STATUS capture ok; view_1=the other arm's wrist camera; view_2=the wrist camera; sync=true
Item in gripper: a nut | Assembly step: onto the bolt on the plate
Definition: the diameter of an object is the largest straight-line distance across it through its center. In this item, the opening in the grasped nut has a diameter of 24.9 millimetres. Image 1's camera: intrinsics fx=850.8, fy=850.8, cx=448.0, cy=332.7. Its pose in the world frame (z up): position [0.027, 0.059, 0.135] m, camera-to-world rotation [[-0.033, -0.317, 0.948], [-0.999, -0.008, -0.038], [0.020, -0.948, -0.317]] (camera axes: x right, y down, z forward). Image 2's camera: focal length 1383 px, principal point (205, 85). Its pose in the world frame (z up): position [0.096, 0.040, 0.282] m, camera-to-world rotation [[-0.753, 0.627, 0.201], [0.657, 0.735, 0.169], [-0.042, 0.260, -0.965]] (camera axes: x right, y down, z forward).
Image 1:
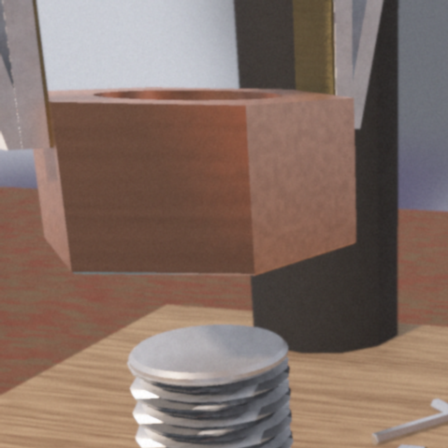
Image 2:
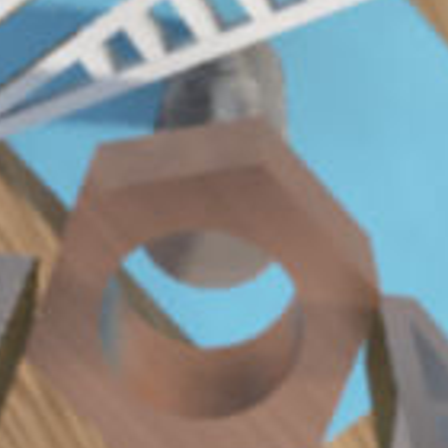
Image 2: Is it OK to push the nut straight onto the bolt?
Yes. It's lined up and straight, so slide it straight on.
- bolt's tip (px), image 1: (209, 346)
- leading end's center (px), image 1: (201, 241)
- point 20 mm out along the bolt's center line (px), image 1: (200, 214)
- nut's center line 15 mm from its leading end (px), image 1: (193, 135)
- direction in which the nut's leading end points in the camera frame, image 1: [-0.02, 0.95, 0.32]
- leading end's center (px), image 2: (207, 262)
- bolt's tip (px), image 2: (212, 219)
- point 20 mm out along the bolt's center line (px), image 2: (206, 272)
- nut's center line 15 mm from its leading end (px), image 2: (202, 308)
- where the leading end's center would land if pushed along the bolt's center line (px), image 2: (211, 220)
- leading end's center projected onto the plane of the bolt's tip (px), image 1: (209, 346)
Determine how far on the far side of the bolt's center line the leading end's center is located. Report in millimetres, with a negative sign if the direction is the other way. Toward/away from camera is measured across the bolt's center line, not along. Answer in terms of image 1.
+0.2
